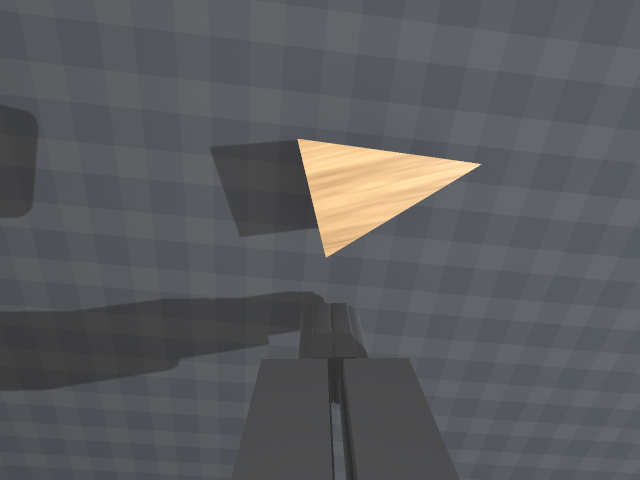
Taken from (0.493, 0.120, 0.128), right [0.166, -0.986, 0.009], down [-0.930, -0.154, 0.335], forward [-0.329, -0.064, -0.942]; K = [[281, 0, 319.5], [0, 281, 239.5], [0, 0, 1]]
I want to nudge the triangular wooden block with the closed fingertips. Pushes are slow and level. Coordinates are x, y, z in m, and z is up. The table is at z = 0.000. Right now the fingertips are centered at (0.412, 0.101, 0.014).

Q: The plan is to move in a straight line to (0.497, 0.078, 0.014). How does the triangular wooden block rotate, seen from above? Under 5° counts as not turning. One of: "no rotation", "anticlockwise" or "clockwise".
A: anticlockwise

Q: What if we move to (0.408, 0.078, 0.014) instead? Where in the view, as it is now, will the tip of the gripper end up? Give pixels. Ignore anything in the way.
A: (374, 336)

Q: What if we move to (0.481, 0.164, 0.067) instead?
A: (98, 161)
